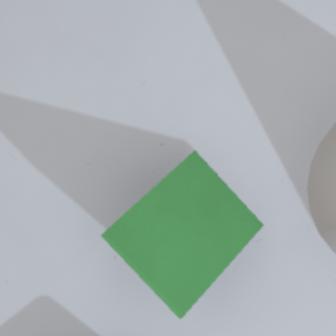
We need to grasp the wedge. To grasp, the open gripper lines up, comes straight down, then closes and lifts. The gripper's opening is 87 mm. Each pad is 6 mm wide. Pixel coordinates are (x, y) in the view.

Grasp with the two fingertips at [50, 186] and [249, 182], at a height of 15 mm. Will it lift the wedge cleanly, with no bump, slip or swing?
No
